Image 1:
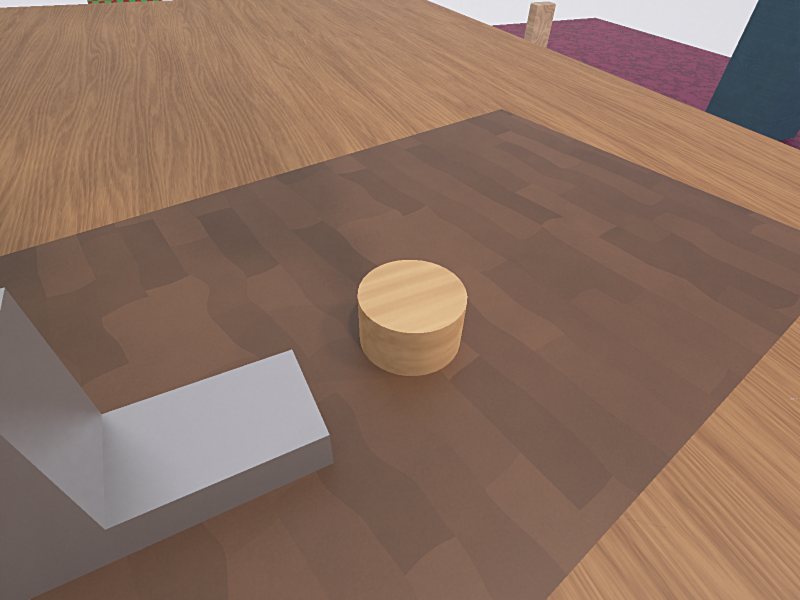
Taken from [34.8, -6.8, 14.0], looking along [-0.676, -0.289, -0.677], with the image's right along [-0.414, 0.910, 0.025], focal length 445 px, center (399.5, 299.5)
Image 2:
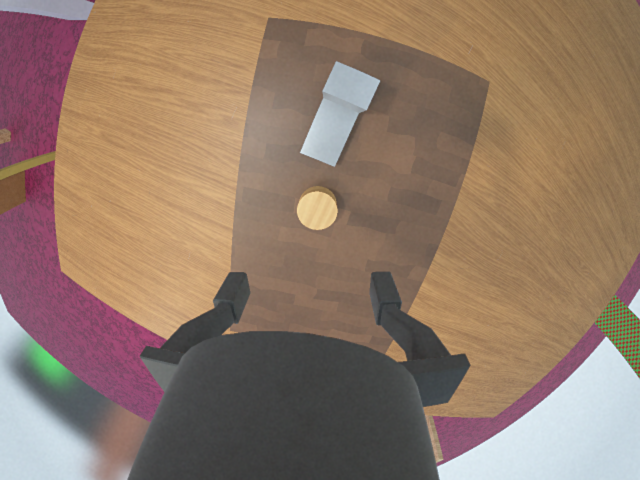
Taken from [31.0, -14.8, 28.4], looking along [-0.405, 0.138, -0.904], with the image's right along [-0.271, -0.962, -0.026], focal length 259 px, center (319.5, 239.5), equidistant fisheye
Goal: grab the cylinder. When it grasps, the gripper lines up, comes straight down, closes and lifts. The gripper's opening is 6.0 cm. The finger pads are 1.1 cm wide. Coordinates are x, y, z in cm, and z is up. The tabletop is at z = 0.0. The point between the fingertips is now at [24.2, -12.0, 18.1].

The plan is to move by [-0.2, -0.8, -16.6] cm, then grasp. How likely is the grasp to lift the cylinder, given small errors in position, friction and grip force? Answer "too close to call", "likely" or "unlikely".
unlikely

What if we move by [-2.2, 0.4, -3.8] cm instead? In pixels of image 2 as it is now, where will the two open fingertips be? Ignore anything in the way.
[271, 278] and [362, 278]

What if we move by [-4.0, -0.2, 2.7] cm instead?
[272, 375] and [391, 374]
